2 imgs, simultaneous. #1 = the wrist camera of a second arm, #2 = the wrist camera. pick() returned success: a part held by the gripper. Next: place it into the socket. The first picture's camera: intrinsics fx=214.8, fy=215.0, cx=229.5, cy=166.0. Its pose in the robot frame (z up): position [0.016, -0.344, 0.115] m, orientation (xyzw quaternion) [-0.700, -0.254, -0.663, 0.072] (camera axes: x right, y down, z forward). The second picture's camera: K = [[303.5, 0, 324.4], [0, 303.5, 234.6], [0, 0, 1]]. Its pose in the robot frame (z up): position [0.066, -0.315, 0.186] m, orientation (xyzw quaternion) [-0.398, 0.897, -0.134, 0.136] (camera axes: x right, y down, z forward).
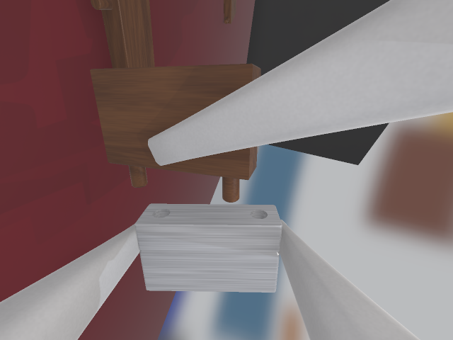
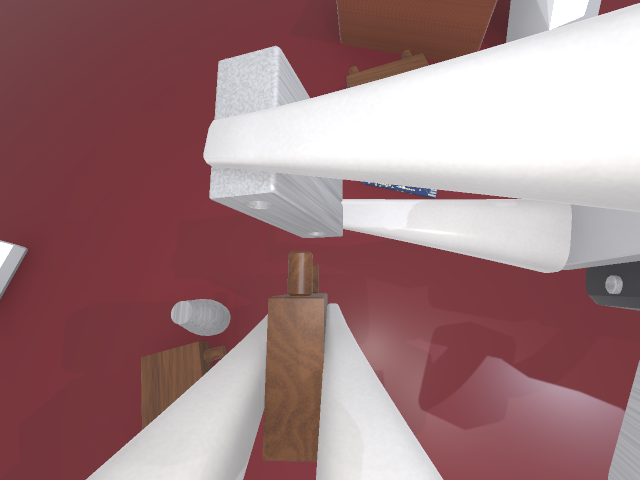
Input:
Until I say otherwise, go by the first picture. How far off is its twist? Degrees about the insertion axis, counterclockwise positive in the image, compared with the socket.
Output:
-17

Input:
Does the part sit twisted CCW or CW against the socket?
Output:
It sits twisted 17° CW.

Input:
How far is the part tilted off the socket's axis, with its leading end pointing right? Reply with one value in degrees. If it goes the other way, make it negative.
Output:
0

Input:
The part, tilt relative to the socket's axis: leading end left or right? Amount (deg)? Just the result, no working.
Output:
0 degrees

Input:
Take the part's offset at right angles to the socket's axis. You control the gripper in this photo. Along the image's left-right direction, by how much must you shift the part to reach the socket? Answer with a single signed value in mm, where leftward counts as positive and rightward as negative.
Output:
-11.1 mm

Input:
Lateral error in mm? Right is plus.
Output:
-11.1 mm
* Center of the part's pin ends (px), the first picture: (182, 191)
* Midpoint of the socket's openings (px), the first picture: (210, 213)
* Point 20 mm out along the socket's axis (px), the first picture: (208, 170)
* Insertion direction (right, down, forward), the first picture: [0.00, 0.94, 0.34]
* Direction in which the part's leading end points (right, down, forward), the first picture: [0.00, 0.94, 0.33]
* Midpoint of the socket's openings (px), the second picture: (293, 222)
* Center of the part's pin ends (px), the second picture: (306, 259)
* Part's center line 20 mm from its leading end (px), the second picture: (305, 320)
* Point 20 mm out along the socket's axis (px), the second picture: (292, 287)
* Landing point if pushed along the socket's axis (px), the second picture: (307, 229)
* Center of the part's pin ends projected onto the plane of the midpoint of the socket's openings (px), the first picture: (184, 213)
